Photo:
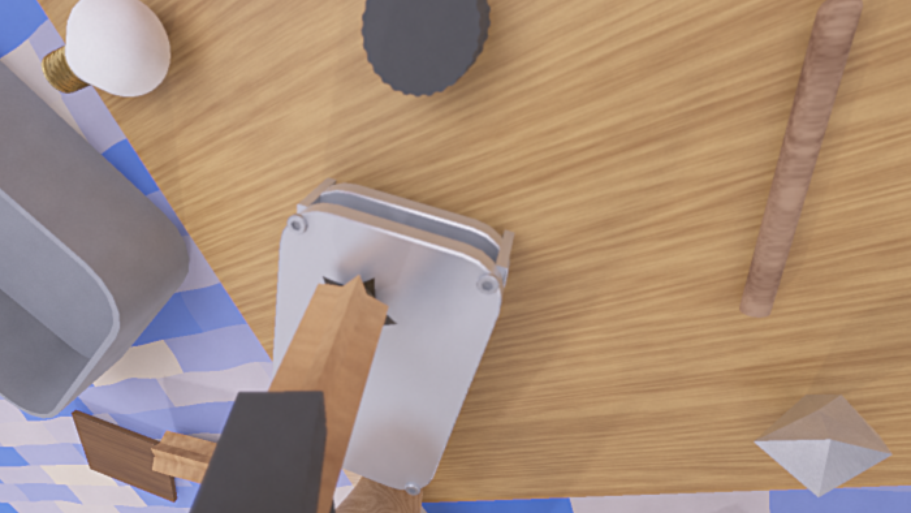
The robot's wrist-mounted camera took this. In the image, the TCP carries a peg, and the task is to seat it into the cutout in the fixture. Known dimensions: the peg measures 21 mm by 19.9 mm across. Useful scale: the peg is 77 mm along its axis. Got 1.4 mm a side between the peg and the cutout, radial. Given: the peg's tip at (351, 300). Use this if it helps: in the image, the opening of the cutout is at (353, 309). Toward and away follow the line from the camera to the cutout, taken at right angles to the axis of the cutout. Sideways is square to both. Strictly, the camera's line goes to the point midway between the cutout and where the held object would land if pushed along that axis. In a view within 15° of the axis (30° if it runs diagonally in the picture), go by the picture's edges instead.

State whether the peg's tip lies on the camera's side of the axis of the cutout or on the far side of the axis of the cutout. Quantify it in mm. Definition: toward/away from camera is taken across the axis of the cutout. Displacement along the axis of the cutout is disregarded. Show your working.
Leading end at (351, 300), cutout at (353, 309)
Gap along the axis ≈ 2.9 mm
Pushed straight in, it lands at (355, 295)
Its miss has a component of 12.2 px towards the camera
Scale that way ≈ 2.65 px/mm
Offset = 12.2 / 2.65 = 4.6 mm
Answer: 4.6 mm to the camera's side
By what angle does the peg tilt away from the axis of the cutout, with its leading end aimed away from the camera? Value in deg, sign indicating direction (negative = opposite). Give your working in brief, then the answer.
Leading end at (351, 300)
30 mm back along its center line: (323, 377)
If it were straight, that would be at (309, 365)
The difference has a component of 4.0 px away from the camera
At about 2.81 px/mm, that's 4.0 / 2.81 = 1.4 mm
Its back end leans asin(1.4 / 30) = 3° that way, so its leading end points towards the camera
Answer: -3
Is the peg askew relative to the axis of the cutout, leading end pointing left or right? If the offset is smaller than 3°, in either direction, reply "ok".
Left
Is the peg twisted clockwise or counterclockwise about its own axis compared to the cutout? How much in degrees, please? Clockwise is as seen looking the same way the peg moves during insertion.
12° counterclockwise
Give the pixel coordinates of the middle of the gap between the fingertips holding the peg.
(291, 464)
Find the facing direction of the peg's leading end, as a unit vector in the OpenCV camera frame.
[0.21, -0.66, 0.73]
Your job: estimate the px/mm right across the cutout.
3.4
